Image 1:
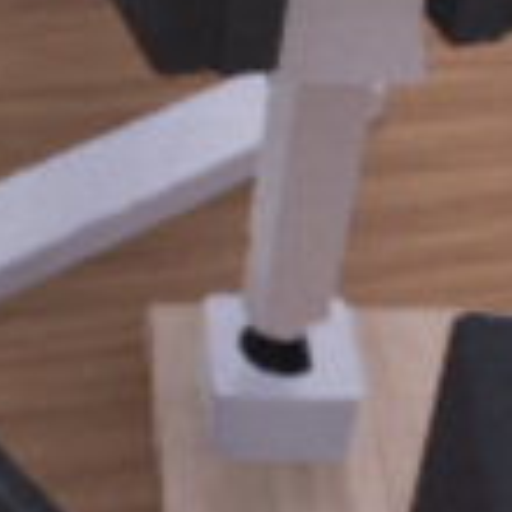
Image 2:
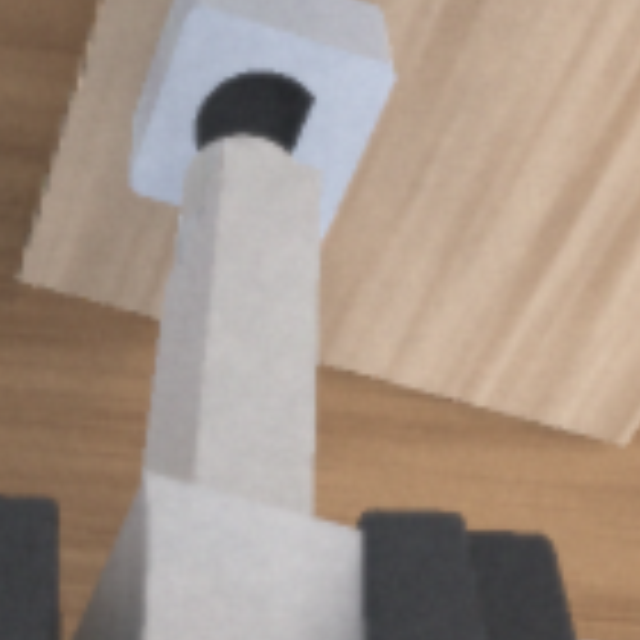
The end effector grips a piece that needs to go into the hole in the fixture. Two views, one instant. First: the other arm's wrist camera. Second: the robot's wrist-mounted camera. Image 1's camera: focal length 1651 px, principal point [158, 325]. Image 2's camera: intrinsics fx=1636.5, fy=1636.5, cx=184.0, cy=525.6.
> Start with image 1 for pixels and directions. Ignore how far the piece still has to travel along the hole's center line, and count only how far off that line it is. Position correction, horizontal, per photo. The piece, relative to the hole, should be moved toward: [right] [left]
Right

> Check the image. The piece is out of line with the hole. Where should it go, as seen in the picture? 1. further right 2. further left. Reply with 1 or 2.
1

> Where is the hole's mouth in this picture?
[282, 345]

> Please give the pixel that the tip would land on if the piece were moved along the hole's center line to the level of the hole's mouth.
[274, 352]

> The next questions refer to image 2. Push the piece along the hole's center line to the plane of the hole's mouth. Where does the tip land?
[242, 140]

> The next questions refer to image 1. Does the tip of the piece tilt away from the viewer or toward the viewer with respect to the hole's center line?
away

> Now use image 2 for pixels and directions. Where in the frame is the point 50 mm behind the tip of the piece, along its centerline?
[212, 589]

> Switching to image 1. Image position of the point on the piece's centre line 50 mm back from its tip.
[328, 26]

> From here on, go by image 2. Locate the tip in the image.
[244, 184]

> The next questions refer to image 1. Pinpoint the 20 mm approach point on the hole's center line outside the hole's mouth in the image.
[301, 238]

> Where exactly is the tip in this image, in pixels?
[282, 309]

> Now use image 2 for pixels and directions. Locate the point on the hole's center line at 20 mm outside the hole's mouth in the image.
[265, 242]

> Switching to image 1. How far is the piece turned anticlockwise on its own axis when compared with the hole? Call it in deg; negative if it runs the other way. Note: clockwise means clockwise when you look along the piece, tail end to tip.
0

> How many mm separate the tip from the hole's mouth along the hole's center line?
8.3 mm

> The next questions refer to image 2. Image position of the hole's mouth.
[259, 131]

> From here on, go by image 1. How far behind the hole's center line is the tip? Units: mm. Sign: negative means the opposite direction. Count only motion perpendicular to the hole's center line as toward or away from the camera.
-1.7

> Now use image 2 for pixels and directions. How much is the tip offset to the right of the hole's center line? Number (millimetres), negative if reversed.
-1.7

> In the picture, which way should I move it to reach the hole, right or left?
right
